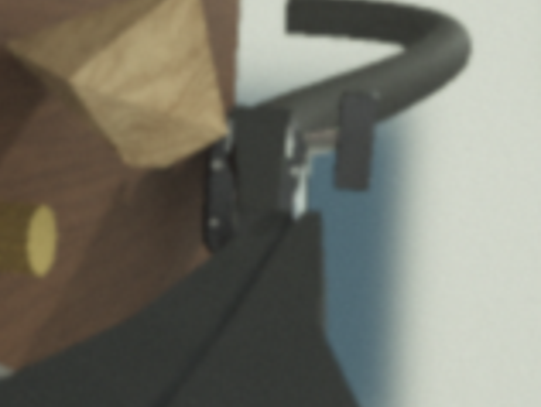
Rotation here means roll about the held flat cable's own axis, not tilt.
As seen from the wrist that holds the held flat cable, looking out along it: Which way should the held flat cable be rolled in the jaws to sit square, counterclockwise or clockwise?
counterclockwise
